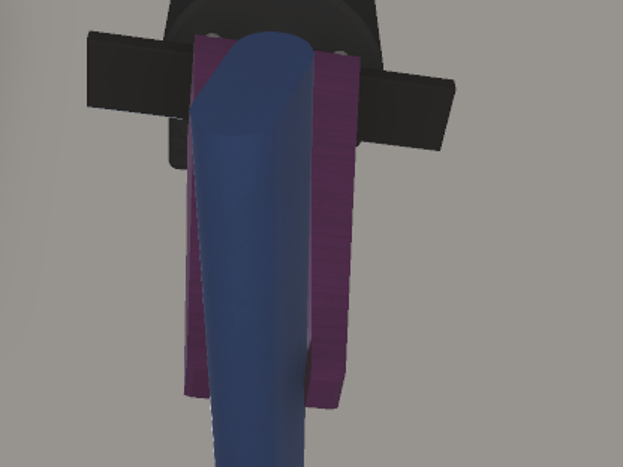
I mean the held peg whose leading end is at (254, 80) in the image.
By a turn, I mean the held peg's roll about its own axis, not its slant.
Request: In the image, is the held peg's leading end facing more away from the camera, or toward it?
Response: Toward

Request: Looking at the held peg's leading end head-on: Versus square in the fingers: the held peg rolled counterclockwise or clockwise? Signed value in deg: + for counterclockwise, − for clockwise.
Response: -18

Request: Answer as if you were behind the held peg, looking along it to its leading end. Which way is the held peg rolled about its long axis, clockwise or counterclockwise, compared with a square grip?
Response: Counterclockwise

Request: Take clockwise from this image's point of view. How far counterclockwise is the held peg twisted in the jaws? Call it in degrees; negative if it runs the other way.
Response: -18

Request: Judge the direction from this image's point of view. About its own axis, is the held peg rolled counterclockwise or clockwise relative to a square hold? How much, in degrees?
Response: 18 deg clockwise
